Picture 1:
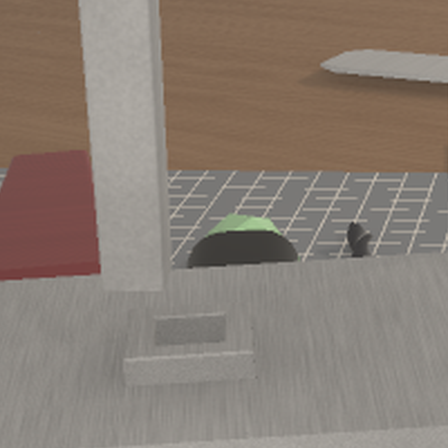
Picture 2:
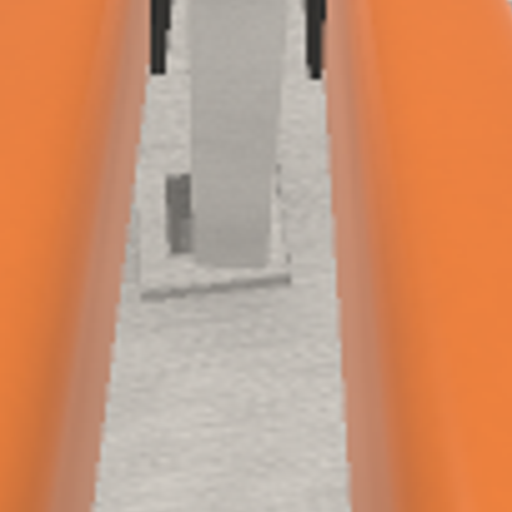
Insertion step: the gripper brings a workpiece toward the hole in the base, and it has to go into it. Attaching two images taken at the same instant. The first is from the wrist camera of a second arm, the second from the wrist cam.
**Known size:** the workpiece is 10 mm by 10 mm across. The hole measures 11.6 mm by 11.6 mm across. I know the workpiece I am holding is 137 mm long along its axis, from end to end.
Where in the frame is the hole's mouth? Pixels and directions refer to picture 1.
(188, 329)
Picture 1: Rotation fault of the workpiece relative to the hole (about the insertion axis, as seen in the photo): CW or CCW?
CW
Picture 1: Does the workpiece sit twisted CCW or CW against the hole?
It sits twisted 7° CW.
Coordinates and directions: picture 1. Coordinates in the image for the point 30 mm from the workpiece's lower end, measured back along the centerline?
(125, 94)
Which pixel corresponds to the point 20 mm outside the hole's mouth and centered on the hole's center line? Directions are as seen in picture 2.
(192, 161)
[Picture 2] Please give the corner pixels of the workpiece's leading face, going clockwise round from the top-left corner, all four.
(195, 195), (268, 197), (267, 268), (192, 266)
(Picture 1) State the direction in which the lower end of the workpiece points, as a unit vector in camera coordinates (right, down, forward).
[0.02, 0.81, 0.58]
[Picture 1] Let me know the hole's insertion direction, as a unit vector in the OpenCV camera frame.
[0.06, 0.87, 0.50]
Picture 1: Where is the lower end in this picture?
(137, 276)
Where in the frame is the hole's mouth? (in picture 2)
(207, 210)
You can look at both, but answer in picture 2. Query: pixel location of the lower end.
(231, 231)
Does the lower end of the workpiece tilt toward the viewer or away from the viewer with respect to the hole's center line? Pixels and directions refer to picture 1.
Away
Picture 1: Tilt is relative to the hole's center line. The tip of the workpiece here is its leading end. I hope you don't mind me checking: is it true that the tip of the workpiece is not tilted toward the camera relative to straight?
Yes
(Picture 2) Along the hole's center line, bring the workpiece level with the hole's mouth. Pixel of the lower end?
(238, 257)
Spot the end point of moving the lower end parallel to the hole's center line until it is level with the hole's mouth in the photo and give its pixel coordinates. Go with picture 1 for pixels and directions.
(144, 341)
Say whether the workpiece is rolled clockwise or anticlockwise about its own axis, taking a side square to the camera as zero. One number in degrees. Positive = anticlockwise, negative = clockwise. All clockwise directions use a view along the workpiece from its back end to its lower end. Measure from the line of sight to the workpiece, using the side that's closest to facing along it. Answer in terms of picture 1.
-11
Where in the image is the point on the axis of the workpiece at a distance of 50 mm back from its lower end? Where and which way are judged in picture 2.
(236, 67)
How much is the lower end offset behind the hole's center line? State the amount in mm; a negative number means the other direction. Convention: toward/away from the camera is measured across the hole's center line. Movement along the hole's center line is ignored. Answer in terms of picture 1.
-3.3
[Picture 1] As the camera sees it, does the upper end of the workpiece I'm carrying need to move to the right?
No
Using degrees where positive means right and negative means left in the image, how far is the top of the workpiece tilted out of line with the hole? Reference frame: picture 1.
2°
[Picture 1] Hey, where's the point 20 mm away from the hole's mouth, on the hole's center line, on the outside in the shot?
(178, 213)
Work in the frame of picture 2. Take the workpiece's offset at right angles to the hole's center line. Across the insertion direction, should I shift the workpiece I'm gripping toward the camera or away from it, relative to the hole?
I should shift it away from the camera.
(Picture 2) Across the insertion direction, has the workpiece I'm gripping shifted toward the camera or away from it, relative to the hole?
It has shifted toward the camera.
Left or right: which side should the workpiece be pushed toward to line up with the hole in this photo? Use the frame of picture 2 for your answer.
left
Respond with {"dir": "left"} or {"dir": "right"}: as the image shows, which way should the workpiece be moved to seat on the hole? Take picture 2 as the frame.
{"dir": "left"}
